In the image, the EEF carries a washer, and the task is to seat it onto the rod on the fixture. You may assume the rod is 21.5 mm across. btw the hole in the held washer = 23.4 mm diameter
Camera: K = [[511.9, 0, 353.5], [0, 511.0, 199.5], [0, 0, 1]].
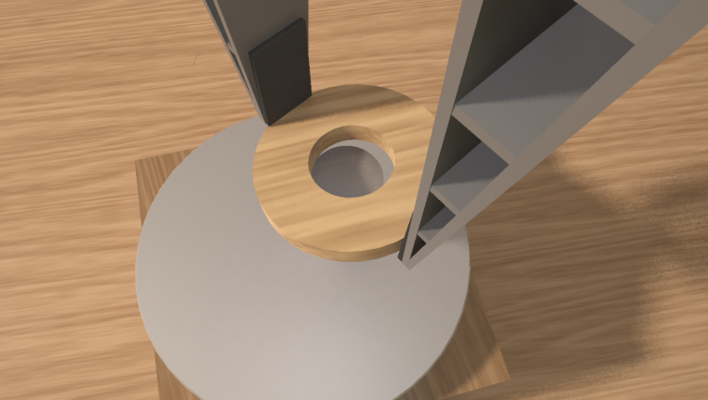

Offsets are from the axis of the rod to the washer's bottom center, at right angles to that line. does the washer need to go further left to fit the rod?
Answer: yes
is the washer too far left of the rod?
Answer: no
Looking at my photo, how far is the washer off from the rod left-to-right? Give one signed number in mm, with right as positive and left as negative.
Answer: +1.8 mm
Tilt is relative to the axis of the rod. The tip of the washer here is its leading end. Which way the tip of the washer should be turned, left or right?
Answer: It should be turned to the left.
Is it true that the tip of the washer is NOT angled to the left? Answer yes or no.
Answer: yes
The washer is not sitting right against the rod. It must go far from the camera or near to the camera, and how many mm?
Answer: Far from the camera, by 0.8 mm.
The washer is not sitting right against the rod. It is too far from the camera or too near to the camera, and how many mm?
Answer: Too near to the camera, by 0.8 mm.
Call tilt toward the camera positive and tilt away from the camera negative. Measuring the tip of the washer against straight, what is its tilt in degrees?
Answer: +5°
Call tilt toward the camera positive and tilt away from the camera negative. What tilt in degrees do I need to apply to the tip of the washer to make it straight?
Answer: -5°
